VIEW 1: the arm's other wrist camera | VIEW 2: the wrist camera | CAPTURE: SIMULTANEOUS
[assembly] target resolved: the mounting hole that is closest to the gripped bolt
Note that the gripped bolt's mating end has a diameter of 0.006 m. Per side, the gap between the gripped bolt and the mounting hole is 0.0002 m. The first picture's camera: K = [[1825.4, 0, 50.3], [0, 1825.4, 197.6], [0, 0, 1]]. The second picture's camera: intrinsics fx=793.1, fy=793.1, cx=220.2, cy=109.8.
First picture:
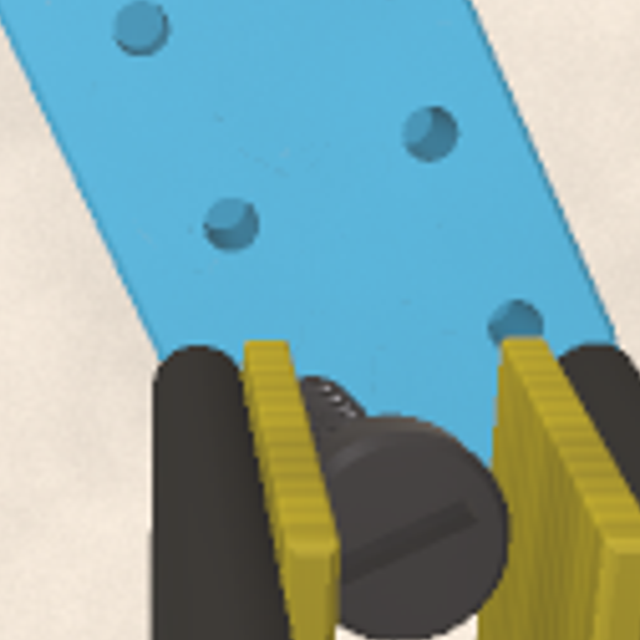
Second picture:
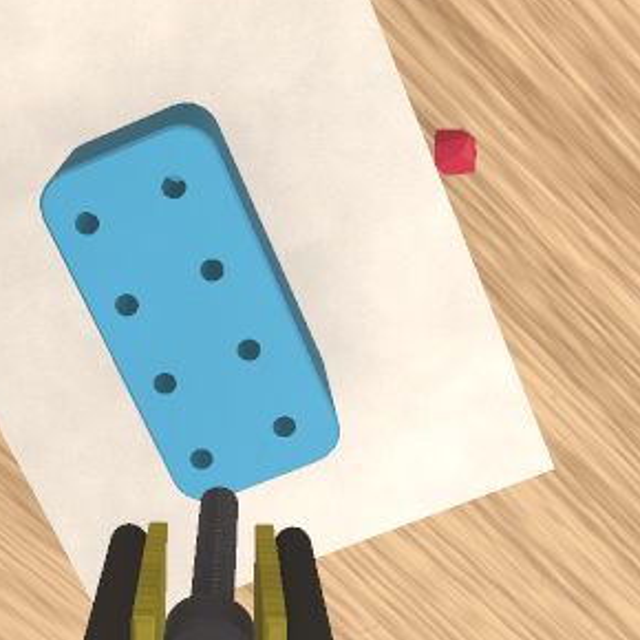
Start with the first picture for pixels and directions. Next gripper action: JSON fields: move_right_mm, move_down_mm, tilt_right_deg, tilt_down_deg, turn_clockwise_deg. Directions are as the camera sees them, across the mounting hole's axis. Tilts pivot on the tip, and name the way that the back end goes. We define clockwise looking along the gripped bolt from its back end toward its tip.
{"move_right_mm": 2.3, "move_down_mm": 1.4, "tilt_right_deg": -3, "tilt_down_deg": 2, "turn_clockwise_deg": 0}
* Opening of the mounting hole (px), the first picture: (231, 224)
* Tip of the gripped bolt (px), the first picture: (311, 418)
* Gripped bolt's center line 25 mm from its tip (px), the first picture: (395, 528)
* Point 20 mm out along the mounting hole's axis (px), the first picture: (248, 255)
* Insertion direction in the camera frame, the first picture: [0.01, -0.15, 0.99]
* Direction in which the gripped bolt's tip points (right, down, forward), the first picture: [-0.03, -0.11, 0.99]
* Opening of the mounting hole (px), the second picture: (212, 270)
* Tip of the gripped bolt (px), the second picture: (219, 502)
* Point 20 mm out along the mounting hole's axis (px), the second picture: (211, 302)
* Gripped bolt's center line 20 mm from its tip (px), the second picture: (211, 610)
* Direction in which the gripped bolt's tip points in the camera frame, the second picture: [0.05, -0.22, 0.97]
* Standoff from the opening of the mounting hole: 88.8 mm
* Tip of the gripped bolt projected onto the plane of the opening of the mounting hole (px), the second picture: (220, 275)
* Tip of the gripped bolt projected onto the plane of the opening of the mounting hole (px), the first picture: (211, 212)
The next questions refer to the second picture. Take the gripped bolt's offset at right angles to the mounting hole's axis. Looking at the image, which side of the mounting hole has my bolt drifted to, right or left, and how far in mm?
Right, 2.3 mm
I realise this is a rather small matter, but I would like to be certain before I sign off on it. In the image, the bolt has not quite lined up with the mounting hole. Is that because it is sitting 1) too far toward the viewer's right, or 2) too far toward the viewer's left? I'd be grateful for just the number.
1
